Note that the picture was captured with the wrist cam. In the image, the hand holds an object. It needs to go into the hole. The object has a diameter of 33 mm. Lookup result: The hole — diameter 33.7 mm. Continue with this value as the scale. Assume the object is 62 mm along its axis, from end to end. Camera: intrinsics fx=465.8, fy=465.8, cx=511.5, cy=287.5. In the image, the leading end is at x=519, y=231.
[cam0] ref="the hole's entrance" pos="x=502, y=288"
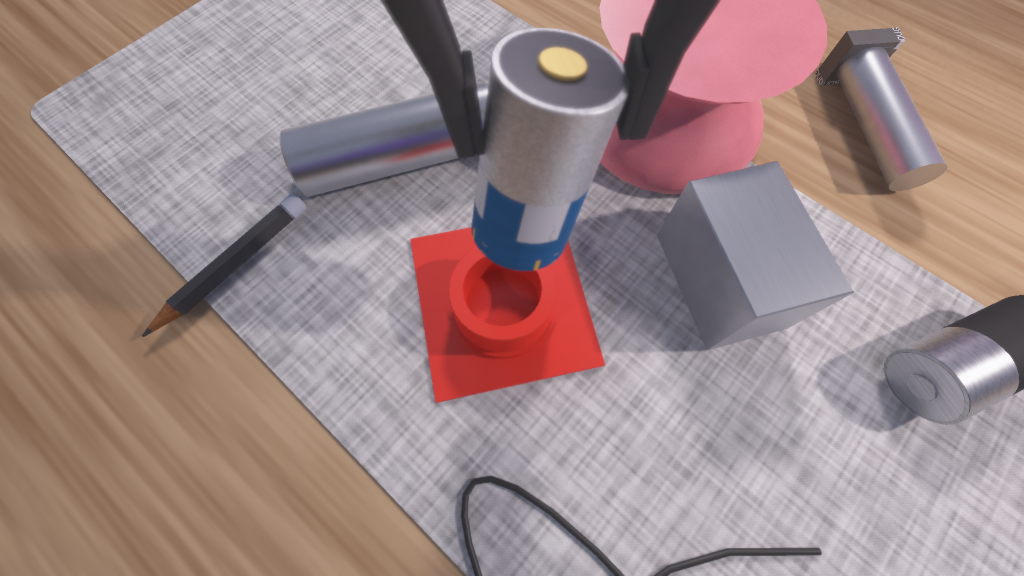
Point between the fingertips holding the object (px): x=549, y=131
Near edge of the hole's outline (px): x=502, y=325
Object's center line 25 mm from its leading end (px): x=533, y=178
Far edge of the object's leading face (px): x=517, y=196
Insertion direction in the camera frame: [0.00, 0.38, 0.93]
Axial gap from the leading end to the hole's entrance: 43.5 mm
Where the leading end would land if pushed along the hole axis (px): x=518, y=281
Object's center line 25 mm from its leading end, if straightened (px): x=520, y=190
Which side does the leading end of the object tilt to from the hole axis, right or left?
Left
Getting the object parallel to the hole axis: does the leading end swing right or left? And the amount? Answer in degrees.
9° right
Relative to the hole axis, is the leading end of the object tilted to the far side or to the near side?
Near side
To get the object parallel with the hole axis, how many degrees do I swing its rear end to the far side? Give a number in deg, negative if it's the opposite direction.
-10
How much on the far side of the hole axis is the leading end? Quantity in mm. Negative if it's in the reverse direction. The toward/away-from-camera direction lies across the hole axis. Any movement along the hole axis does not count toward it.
3.0
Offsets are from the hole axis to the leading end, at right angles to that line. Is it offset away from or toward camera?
Away
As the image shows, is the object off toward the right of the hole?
Yes
